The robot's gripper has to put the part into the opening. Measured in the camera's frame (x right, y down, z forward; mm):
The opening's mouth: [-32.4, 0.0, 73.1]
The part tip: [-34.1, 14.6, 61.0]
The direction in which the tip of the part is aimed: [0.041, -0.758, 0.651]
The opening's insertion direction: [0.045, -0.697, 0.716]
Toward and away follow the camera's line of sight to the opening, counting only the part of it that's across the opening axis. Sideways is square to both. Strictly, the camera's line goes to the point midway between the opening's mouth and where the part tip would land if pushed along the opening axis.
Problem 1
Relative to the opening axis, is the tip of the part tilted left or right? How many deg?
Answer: Left, 3 degrees
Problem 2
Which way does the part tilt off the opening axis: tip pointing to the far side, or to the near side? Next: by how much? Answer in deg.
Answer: Near side, 4 degrees
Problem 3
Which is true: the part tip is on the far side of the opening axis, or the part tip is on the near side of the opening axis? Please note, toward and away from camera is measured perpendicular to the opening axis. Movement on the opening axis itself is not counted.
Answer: Far side
